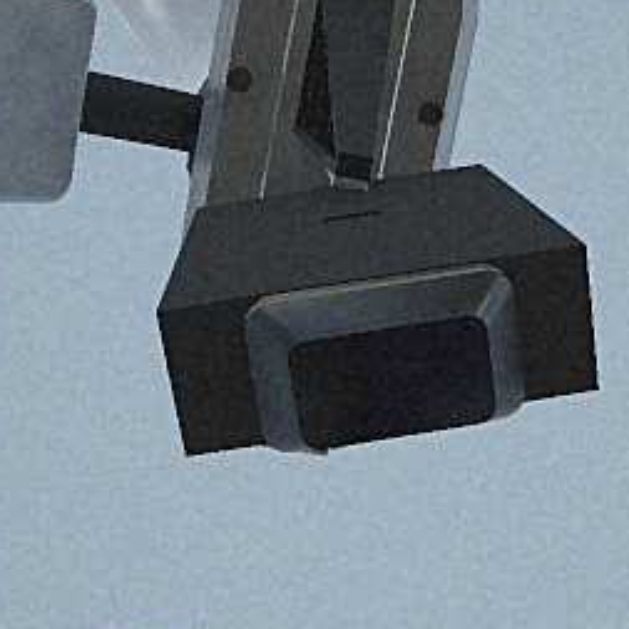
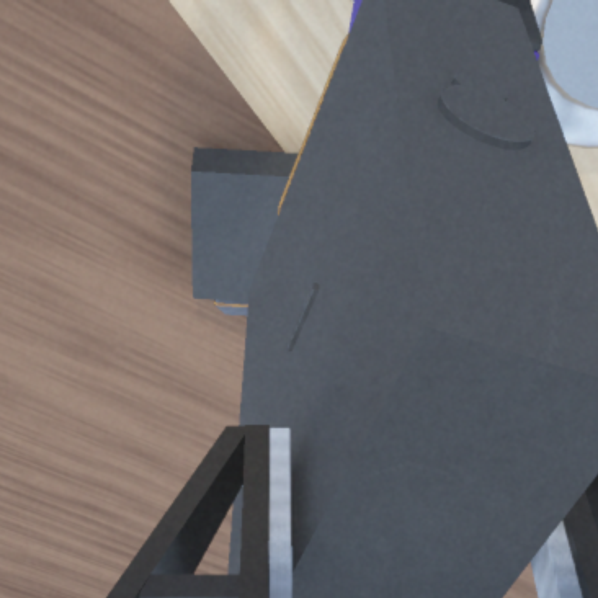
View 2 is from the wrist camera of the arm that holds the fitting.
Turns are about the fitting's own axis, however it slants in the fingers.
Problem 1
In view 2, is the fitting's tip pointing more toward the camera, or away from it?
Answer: away
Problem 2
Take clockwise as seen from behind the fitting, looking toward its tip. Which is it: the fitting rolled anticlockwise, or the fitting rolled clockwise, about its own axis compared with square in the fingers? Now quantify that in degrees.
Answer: 19° clockwise
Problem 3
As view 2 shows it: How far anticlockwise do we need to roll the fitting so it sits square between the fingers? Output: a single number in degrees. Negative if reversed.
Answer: 19
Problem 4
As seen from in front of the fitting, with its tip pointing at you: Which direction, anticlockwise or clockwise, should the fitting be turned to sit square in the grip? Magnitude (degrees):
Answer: 19° clockwise
